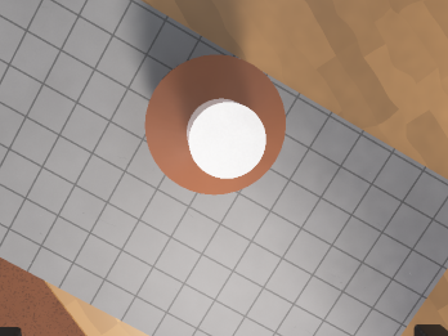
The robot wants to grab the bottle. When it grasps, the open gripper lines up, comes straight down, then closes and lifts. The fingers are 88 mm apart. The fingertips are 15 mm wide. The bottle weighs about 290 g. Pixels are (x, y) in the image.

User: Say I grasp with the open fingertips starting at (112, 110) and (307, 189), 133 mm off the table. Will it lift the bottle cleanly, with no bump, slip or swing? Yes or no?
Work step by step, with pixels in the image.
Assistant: Way in: clear.
The fingers overlap it by 25 mm from their tips.
Width at the pads: 27 mm
Once gripped, the pads press on it about 5° from head-on.
Weight: about 290 g
Center of mass: (207, 117), 8 mm horizontally from the middle of where it's gripped
The pads can hold that.
Answer: Yes
